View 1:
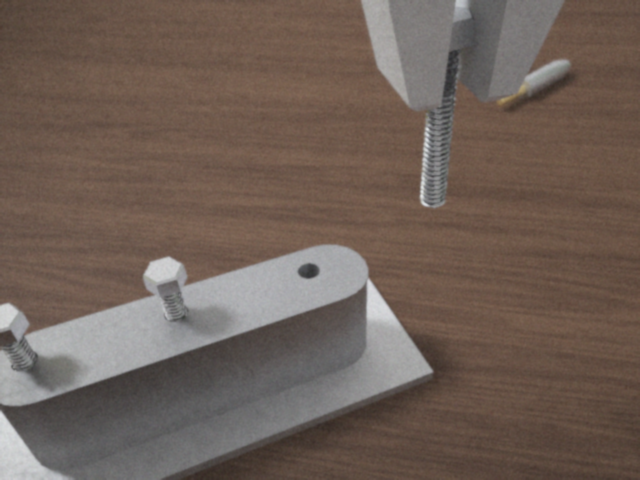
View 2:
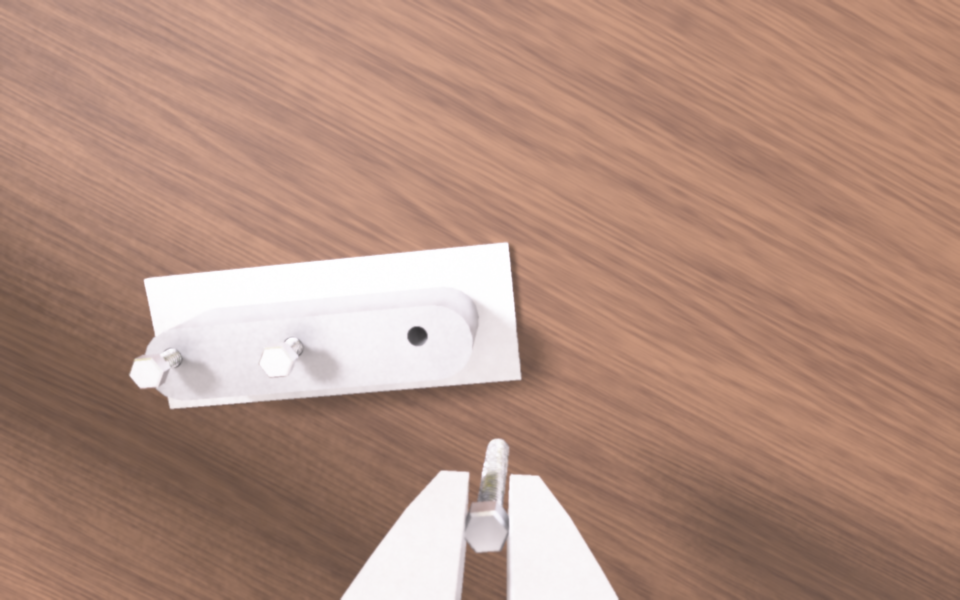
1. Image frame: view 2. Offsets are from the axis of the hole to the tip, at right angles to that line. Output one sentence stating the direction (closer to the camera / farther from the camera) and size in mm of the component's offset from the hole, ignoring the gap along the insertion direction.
The component is 11.5 mm farther from the camera.
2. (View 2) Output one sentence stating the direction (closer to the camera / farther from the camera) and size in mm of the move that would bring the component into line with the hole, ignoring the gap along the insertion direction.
Move it 11.5 mm closer to the camera.
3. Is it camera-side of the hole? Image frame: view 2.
No.
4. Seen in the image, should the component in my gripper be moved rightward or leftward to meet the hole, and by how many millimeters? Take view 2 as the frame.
Leftward, 26.4 mm
